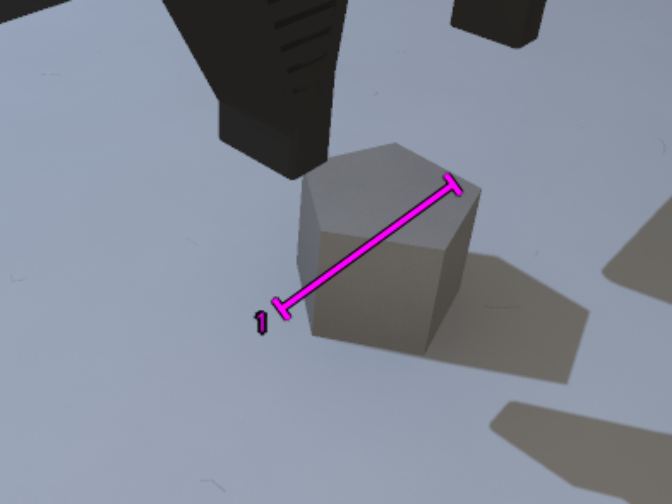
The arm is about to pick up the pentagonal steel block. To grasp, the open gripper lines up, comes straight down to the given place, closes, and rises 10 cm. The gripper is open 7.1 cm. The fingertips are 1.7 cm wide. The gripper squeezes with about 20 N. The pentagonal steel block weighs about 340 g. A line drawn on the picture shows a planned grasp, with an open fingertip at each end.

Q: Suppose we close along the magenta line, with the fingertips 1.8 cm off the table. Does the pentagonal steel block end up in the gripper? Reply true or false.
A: true
